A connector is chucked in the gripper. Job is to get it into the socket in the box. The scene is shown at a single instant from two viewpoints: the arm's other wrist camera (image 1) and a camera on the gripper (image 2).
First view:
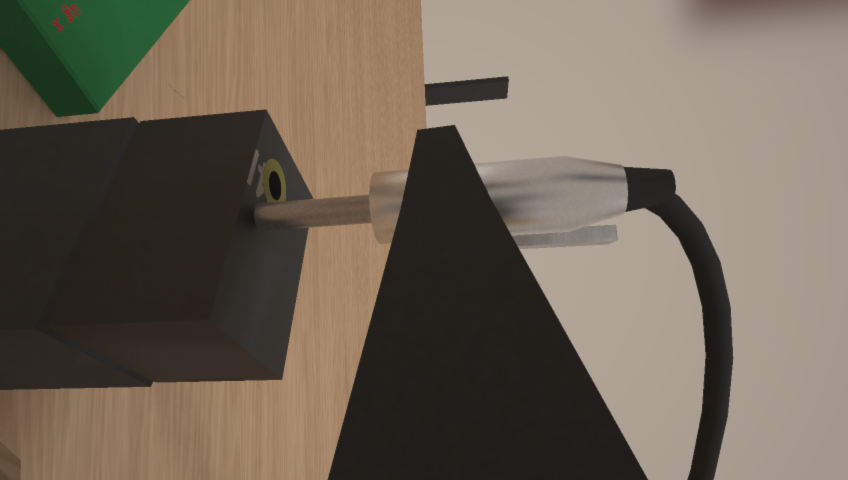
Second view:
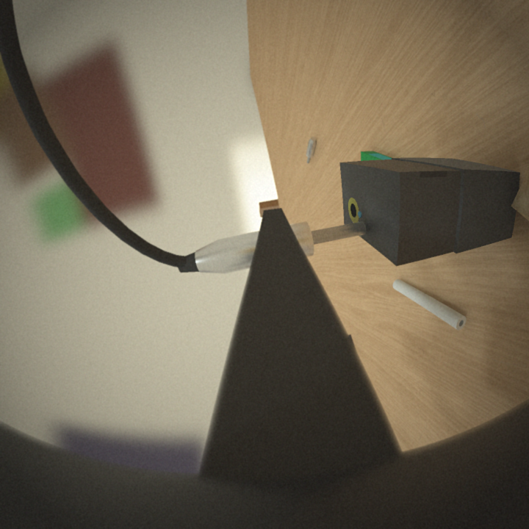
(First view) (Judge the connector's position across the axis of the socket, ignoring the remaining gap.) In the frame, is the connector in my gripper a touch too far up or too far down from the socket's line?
down
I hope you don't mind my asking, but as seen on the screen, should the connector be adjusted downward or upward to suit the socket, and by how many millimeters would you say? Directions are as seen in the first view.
Upward, 4.6 mm
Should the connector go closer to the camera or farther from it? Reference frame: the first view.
Farther
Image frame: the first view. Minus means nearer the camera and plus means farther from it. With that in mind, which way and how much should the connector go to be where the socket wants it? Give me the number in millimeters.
+7.9 mm
